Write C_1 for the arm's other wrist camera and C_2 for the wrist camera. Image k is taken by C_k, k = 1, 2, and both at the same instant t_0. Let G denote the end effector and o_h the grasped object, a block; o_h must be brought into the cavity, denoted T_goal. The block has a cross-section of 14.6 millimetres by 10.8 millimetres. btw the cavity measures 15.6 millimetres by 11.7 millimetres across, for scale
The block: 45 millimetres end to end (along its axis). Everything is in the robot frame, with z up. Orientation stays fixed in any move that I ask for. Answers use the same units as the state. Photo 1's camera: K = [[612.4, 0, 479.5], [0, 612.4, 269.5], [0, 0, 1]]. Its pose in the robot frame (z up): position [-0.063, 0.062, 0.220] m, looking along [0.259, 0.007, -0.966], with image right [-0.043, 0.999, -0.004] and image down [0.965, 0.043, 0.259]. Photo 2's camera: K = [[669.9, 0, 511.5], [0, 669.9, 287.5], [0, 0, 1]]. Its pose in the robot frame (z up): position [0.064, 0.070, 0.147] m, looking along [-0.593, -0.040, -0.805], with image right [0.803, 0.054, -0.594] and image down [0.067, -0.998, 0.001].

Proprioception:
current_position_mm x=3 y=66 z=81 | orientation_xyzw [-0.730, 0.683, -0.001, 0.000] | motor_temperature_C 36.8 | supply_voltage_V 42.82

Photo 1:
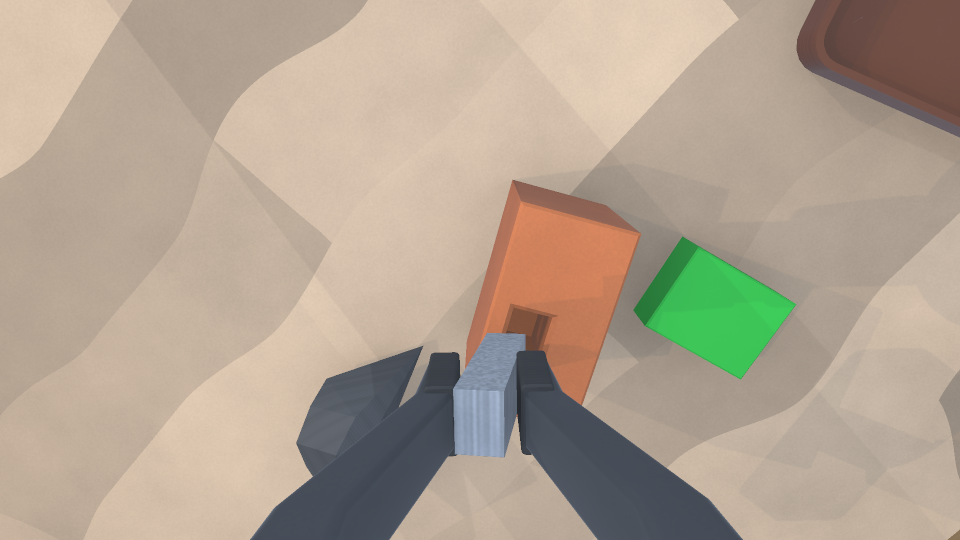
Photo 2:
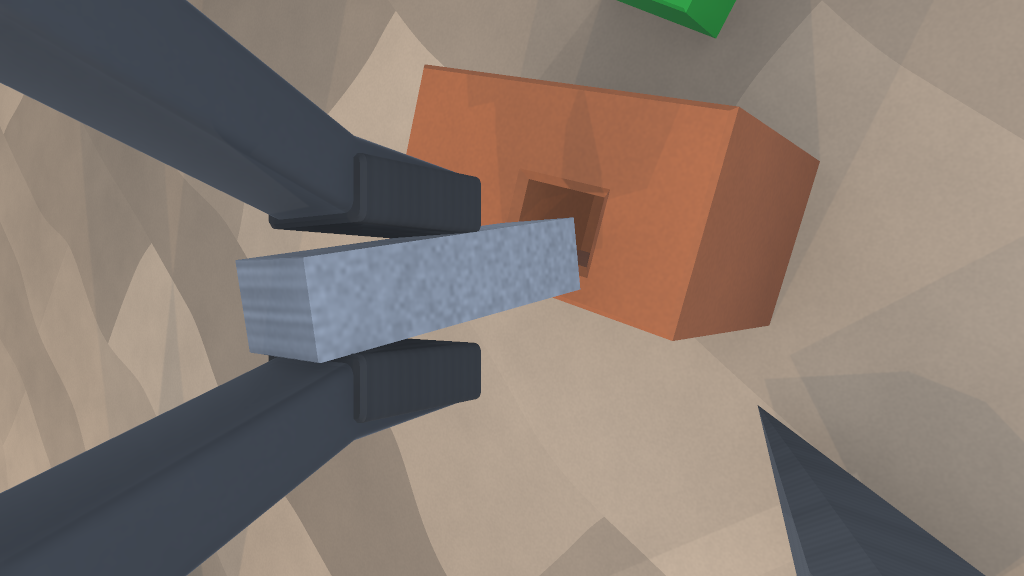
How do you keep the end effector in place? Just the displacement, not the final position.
x=0 y=0 z=0
